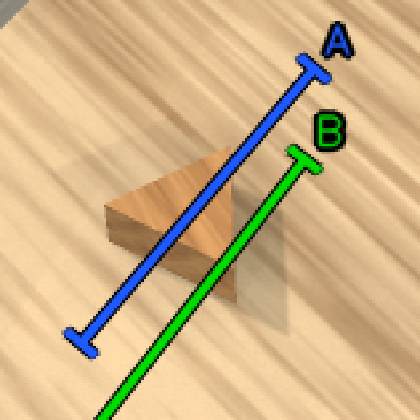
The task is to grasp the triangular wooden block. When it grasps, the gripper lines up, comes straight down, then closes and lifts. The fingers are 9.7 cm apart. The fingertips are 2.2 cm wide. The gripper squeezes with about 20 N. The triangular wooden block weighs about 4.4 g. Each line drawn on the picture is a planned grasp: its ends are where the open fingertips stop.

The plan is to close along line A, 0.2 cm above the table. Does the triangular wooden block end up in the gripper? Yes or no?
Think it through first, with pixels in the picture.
Open fingertips: (81, 343) and (313, 68)
Way in: clear.
The fingers overlap it by 1.2 cm from their tips.
Width at the pads: 2.9 cm
Once gripped, the pads press on it head-on.
Weight: about 4.4 g
Center of mass: (190, 223), 0.4 cm horizontally from the middle of where it's gripped
The pads can hold that.
Answer: Yes
